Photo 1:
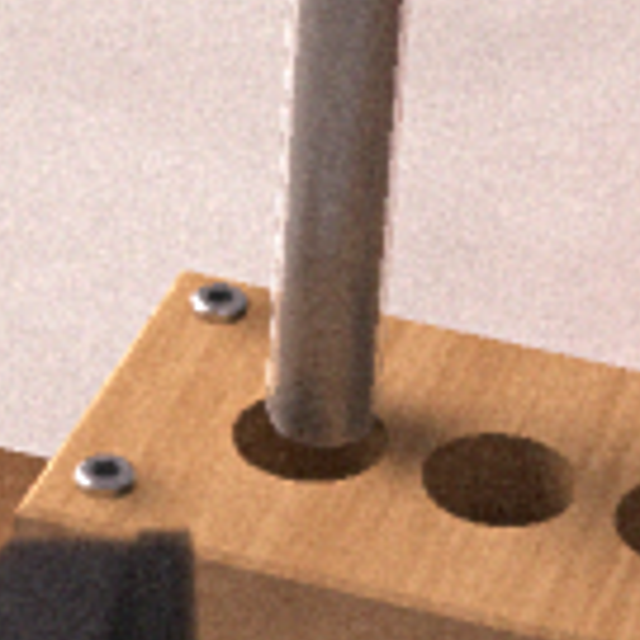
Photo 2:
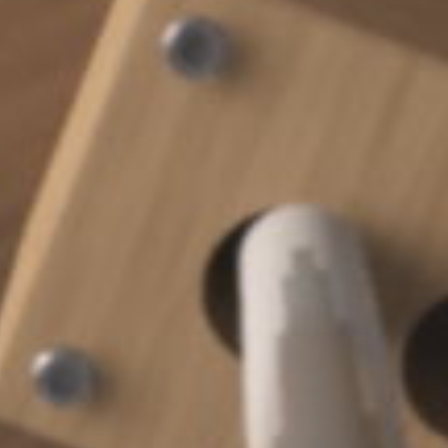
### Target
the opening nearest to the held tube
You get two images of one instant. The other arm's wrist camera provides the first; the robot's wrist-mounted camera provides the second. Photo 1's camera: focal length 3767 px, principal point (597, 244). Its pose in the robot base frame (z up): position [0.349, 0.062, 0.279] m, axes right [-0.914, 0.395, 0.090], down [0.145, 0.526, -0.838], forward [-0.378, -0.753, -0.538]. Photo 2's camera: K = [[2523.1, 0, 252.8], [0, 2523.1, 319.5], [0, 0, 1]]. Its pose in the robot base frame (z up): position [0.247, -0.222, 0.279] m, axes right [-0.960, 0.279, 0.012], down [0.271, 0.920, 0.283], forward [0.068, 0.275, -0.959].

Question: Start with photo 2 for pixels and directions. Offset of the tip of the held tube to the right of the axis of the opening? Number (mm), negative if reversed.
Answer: +1

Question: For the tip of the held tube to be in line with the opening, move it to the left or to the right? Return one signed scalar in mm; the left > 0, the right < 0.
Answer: +1

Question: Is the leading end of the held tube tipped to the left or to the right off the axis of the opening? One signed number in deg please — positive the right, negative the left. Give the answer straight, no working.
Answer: 0

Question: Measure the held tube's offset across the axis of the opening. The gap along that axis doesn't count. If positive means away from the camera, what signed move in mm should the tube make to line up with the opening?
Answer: +2 mm

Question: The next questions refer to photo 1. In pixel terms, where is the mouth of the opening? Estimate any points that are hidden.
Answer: (310, 436)

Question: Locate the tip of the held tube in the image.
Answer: (322, 417)

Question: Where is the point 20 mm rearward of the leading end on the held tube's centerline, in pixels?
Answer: (336, 213)

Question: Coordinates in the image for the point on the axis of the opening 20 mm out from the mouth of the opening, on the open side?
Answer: (322, 232)

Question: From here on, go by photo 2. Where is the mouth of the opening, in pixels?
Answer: (287, 291)

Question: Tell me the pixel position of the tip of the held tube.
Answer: (302, 261)

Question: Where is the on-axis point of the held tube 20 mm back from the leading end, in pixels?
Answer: (313, 337)

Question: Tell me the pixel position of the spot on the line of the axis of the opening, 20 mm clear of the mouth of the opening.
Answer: (294, 372)

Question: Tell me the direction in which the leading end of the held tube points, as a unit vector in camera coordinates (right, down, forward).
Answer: [-0.02, -0.28, 0.96]

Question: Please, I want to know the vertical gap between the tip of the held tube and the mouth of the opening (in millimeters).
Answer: 0

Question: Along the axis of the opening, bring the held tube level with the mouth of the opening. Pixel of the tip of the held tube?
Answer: (302, 261)

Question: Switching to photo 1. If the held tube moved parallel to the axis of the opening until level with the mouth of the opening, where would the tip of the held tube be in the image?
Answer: (322, 419)

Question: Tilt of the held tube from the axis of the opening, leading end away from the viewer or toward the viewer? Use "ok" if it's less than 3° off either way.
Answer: ok
